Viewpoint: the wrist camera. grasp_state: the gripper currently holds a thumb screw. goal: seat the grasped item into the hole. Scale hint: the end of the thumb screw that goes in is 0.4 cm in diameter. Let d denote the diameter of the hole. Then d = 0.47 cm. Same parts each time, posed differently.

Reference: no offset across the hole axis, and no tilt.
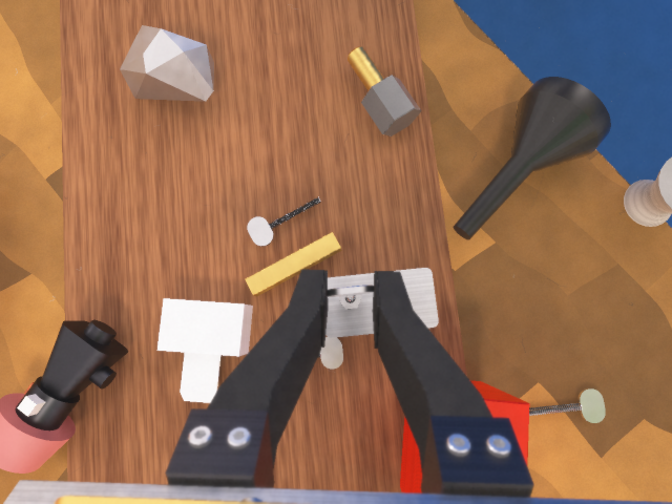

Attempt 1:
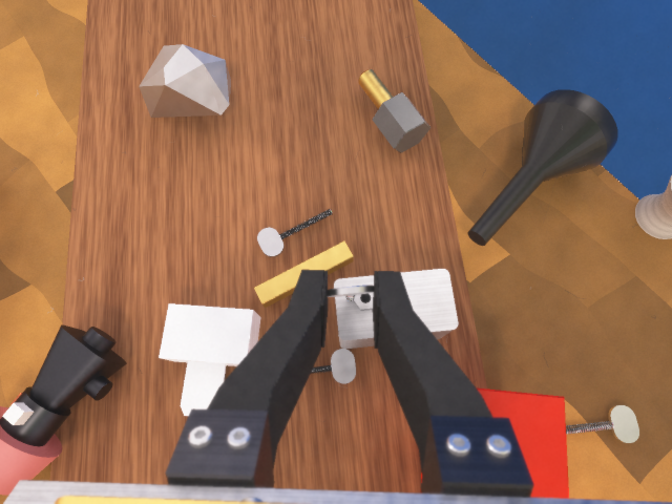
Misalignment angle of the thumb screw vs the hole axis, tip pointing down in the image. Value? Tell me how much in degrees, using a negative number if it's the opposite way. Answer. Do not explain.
-9
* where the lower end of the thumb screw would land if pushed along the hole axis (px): [350, 298]

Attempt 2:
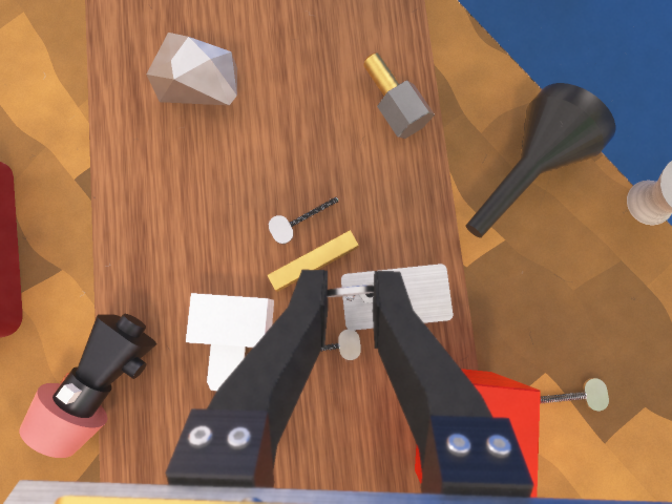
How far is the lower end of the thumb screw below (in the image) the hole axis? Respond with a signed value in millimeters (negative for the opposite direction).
+3.0
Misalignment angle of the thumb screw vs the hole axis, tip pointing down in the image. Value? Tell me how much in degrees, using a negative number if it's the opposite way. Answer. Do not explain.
+1
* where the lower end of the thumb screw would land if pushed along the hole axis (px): [350, 298]

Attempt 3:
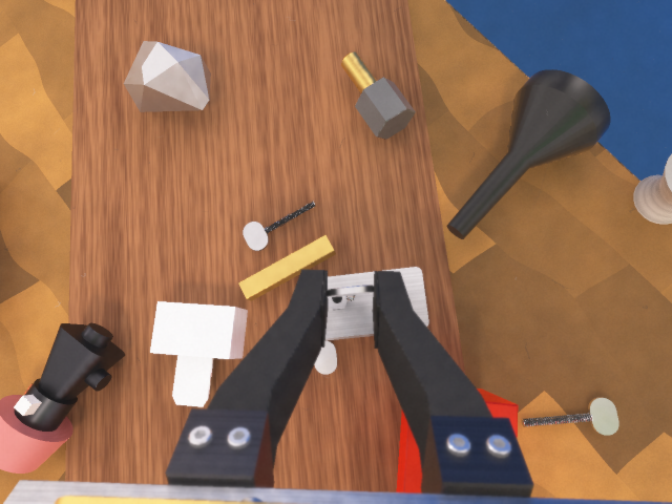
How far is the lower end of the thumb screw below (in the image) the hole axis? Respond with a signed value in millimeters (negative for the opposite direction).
+0.1
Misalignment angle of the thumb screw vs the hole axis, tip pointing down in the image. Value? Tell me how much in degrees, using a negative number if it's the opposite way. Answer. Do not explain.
-3
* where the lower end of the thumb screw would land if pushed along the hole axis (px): [351, 298]

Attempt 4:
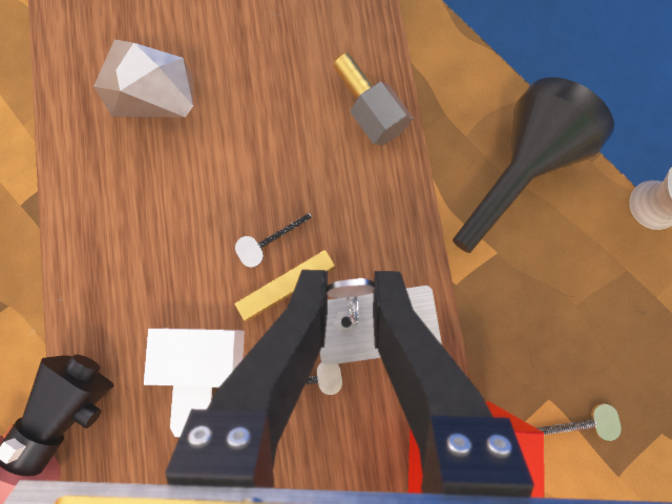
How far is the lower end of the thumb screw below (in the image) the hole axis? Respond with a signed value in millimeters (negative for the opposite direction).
-1.4
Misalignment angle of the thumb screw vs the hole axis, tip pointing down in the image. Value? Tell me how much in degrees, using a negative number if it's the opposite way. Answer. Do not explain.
+16
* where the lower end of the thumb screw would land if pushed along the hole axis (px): [354, 318]

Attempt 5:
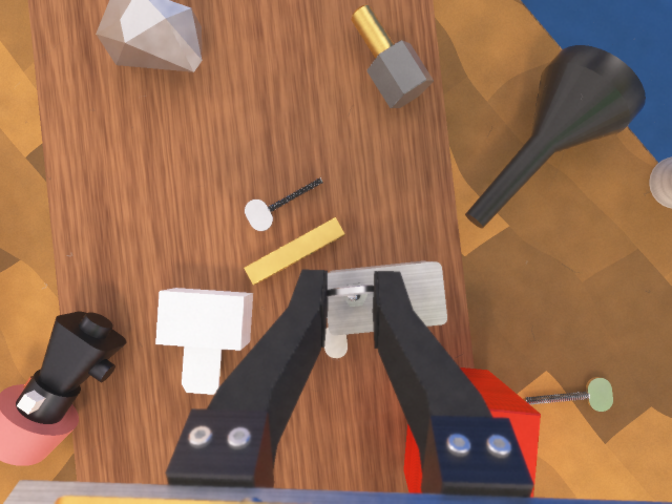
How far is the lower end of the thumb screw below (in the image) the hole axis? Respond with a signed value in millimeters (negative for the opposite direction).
+0.5
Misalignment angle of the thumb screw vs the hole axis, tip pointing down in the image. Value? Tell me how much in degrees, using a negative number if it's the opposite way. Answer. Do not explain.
+8
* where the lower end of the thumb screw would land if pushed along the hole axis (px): [352, 296]

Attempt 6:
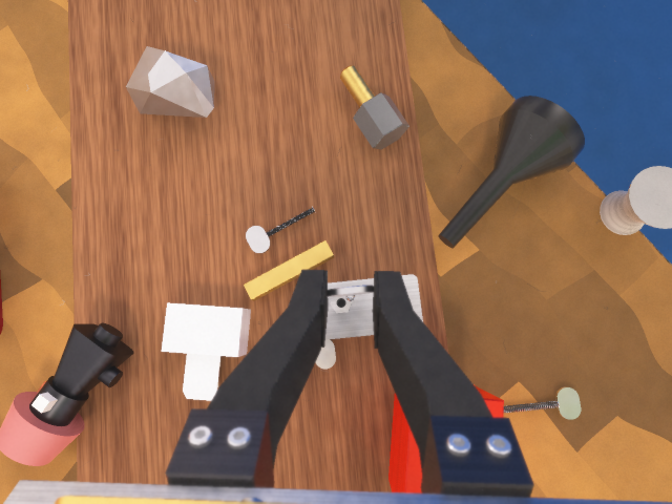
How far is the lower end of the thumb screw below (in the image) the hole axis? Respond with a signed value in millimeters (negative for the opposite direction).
-1.5
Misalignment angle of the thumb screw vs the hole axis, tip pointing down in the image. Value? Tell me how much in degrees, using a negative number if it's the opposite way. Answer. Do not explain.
0
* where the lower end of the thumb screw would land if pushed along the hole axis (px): [350, 299]

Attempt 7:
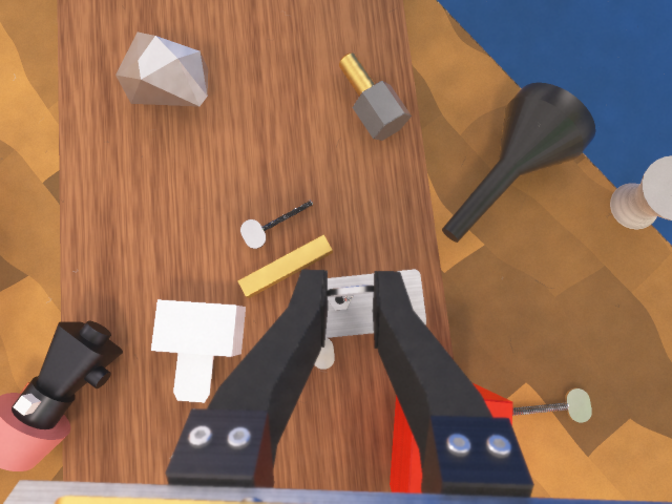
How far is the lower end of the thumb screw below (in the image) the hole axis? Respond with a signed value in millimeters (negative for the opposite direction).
-0.1
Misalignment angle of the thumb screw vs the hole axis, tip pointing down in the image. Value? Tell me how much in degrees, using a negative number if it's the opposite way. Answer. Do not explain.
0
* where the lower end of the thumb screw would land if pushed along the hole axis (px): [346, 299]
